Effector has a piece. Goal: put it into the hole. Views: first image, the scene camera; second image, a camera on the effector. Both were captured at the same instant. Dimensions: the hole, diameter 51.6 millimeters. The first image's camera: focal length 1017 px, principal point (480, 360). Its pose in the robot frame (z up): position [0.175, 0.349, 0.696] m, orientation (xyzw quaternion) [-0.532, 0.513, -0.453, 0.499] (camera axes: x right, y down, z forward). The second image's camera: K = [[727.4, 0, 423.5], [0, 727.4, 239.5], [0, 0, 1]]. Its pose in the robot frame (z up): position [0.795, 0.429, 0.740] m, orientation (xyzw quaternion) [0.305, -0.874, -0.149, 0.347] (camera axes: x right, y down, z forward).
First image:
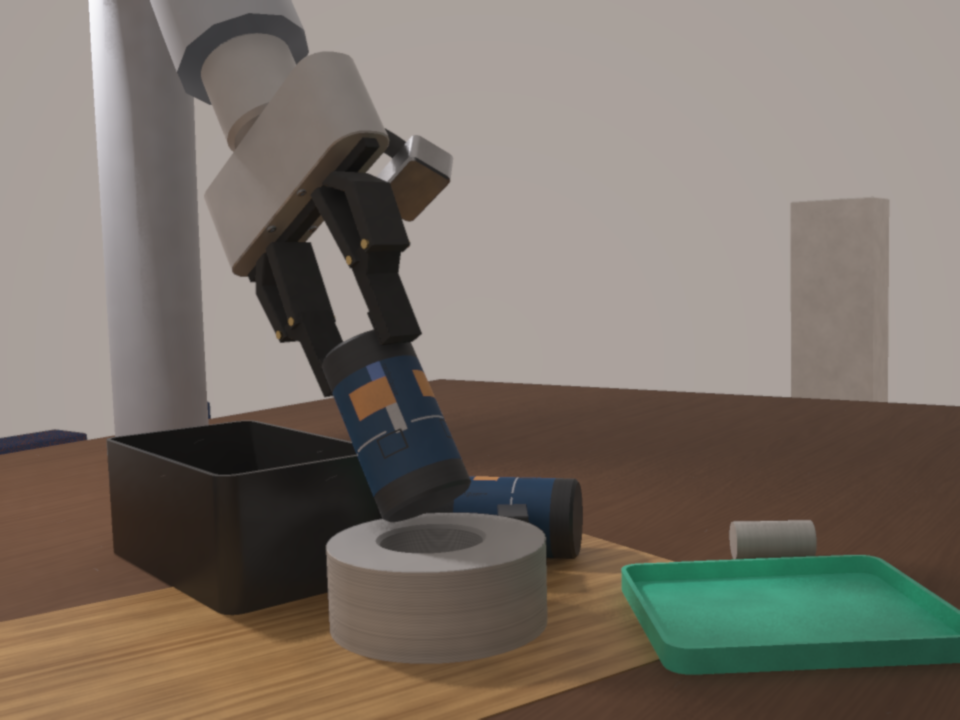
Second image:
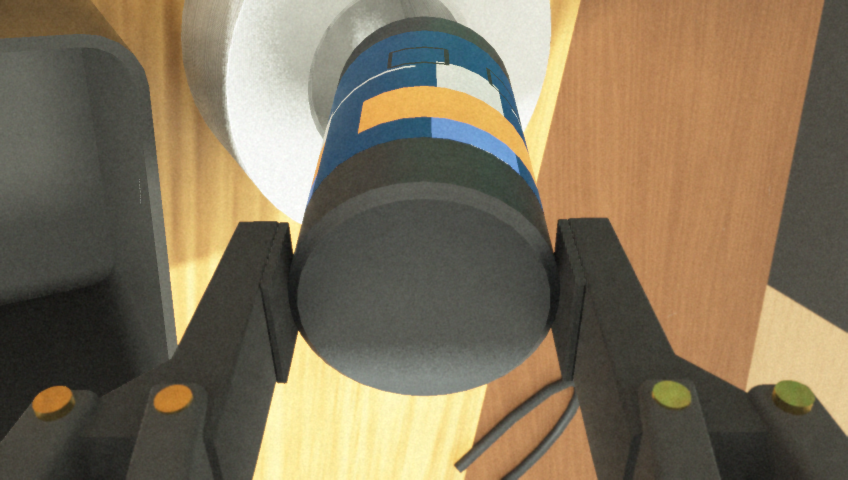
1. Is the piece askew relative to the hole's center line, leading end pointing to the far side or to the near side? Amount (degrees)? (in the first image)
near side, 24°
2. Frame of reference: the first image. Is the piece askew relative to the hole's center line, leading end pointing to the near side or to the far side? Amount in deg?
near side, 24°
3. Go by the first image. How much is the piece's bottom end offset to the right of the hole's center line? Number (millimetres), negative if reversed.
-1
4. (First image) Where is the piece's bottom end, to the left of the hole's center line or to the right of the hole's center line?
left
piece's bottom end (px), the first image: (428, 503)
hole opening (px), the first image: (431, 537)
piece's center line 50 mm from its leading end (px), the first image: (391, 414)
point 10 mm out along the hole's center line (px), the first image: (430, 518)
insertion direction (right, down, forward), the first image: [0.03, 1.00, 0.09]
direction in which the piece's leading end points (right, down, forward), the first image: [0.40, 0.87, -0.28]
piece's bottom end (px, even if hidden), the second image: (424, 101)
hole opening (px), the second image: (395, 80)
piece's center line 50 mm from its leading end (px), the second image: (424, 192)
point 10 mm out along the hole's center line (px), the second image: (413, 91)
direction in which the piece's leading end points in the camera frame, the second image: [0.00, -0.56, 0.83]
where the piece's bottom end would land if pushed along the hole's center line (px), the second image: (393, 81)
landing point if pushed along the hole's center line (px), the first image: (430, 537)
